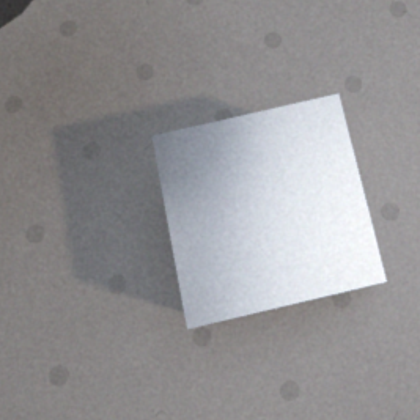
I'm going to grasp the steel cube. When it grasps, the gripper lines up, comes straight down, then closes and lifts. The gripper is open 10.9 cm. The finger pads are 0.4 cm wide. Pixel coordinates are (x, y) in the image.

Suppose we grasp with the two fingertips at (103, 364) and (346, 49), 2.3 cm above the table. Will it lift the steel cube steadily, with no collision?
No
